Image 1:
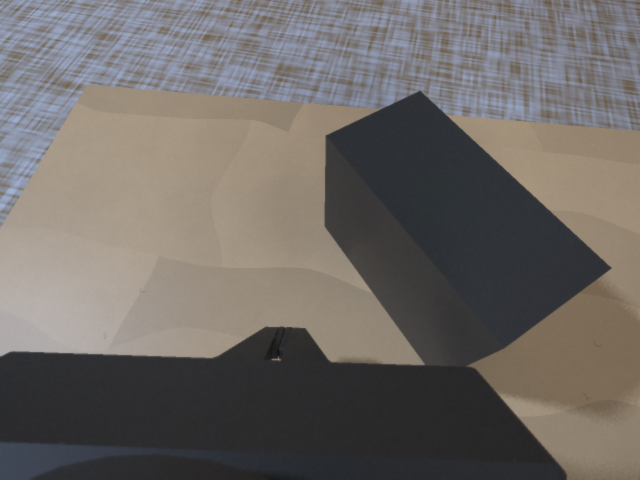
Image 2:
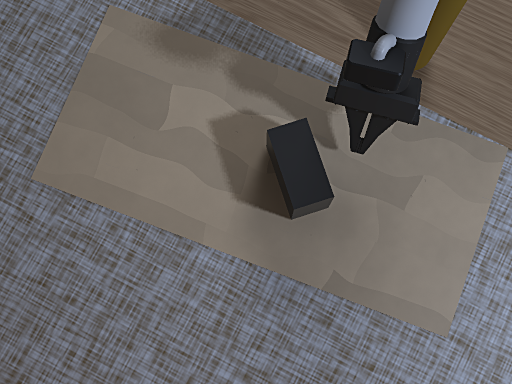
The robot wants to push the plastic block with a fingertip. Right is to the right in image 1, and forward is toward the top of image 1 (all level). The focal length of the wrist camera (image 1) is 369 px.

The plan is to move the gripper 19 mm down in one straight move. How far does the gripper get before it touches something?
All the way
